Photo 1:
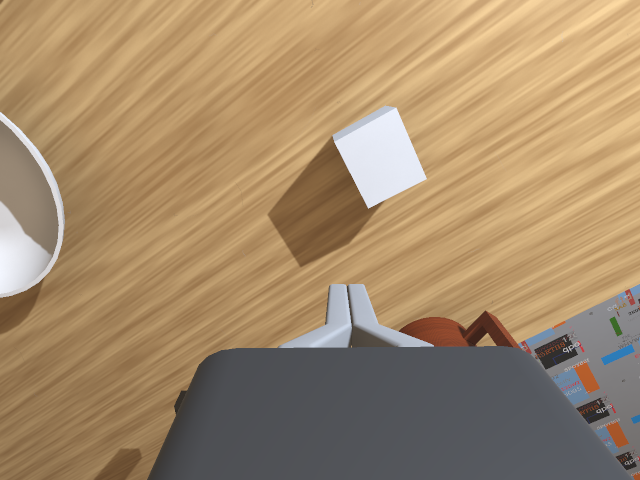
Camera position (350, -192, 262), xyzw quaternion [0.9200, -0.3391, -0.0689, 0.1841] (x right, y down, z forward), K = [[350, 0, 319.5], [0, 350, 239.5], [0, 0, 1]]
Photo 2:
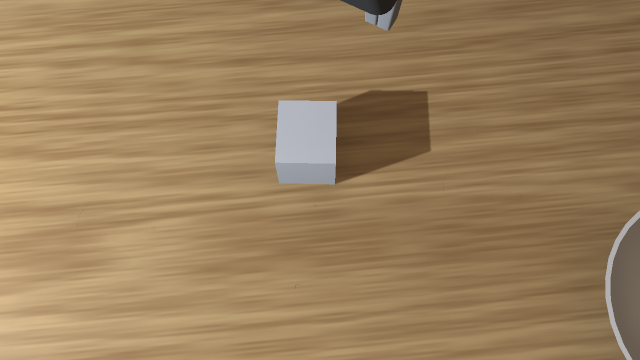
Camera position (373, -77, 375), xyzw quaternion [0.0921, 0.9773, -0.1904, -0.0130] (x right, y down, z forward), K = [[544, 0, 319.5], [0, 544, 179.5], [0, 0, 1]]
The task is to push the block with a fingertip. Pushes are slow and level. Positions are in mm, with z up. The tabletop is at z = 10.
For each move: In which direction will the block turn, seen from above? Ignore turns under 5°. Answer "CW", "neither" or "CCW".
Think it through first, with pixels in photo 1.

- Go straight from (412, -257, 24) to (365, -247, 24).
Center of mass: (377, 155)
Path: (460, 109) to (392, 145)
The line of the push goes through the center of mass.
That leaves almost no lever to turn it.
Answer: neither
